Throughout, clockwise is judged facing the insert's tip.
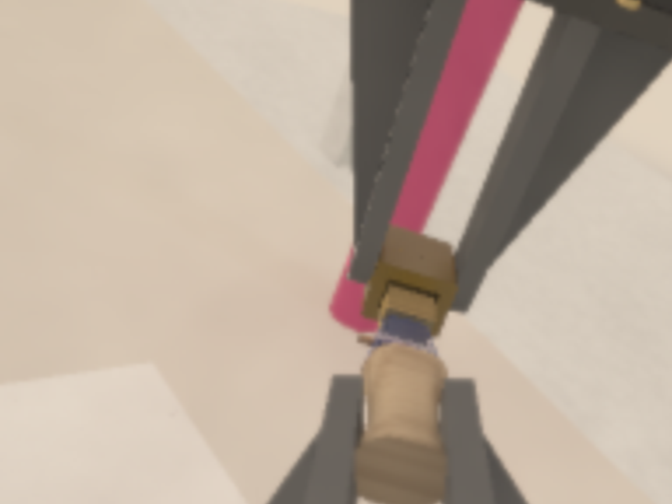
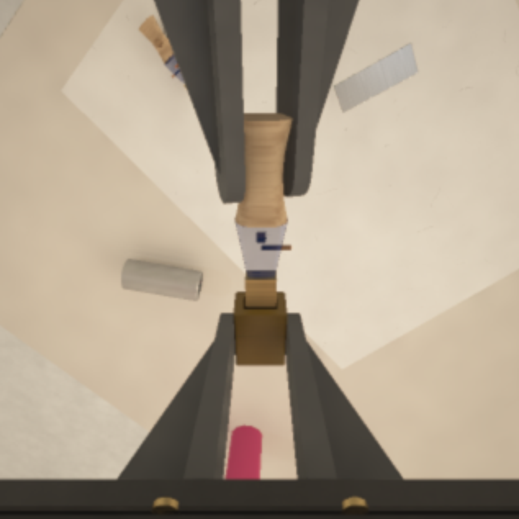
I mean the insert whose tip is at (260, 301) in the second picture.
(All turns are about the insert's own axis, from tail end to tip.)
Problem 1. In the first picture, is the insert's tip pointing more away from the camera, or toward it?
Away

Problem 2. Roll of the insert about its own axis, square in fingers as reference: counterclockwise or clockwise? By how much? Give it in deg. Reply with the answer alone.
Counterclockwise, 17°
